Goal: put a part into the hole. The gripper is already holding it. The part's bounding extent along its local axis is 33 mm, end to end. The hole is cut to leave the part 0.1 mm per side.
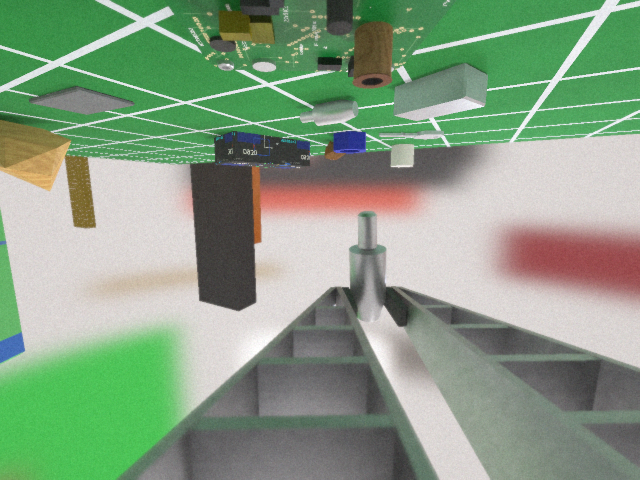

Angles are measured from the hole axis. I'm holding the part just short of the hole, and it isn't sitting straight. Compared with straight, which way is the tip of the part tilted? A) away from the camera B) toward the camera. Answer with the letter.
B
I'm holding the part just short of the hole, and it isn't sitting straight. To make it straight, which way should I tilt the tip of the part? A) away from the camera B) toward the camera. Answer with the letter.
A
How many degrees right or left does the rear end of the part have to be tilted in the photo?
2° left.
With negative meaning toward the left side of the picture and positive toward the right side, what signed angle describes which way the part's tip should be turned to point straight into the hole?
+2°
